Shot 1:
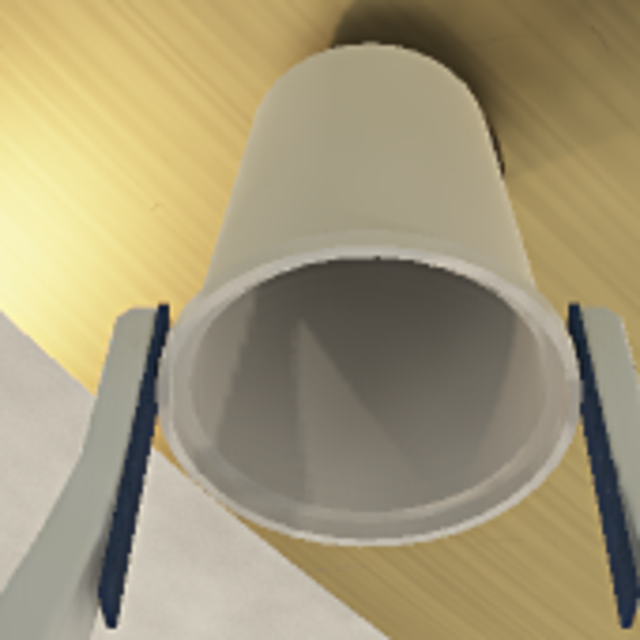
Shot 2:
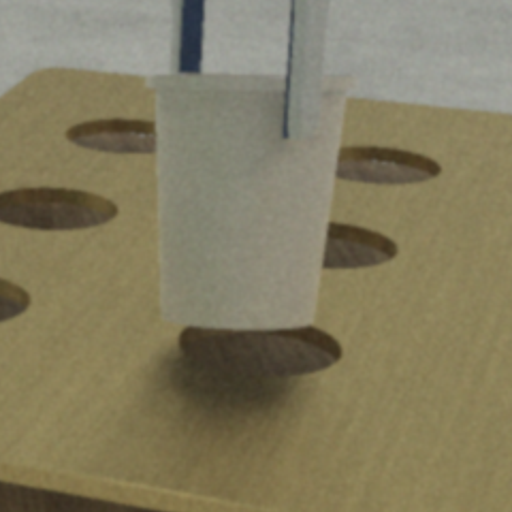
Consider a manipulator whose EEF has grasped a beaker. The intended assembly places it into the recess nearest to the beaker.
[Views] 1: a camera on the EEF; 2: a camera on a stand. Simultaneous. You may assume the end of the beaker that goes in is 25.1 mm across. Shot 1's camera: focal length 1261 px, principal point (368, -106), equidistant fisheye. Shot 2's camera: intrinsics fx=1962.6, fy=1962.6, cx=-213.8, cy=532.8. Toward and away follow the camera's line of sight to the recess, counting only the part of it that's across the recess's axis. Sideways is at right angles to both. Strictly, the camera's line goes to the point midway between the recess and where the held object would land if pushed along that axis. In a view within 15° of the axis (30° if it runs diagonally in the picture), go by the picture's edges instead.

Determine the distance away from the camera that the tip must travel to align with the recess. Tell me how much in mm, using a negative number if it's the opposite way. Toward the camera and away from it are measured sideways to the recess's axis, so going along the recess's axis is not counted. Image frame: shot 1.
4.6

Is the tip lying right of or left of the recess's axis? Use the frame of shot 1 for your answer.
Left

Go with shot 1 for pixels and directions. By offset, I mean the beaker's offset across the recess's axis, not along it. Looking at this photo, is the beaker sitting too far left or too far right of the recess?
It's sitting too far left.

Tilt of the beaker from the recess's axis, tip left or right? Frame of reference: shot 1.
Left
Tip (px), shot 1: (368, 149)
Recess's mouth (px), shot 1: (381, 168)
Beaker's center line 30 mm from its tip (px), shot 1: (368, 334)
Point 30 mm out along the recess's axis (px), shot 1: (309, 318)
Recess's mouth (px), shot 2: (259, 344)
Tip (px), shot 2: (236, 318)
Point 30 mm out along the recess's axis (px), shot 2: (278, 173)
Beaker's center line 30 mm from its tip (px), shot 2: (247, 137)
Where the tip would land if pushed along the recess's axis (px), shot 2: (233, 348)
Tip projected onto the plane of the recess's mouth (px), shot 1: (380, 127)

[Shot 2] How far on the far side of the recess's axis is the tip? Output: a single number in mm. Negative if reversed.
-2.8
